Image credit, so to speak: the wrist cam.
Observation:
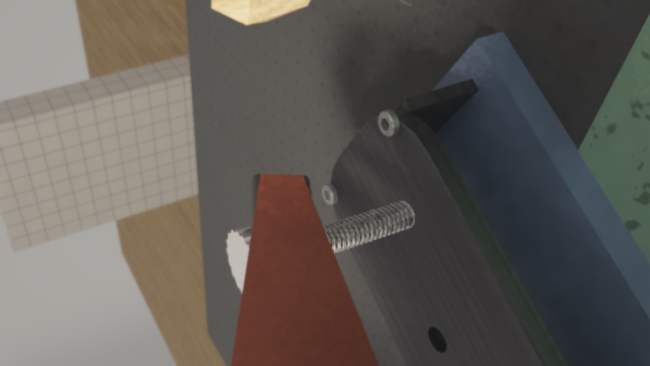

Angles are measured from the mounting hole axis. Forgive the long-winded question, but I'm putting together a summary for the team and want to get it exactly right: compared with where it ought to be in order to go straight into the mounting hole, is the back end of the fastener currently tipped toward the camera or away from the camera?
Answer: Toward
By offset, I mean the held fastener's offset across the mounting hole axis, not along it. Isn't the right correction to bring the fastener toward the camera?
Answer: No
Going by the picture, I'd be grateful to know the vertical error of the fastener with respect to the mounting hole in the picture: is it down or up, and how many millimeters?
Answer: Up, 27.0 mm
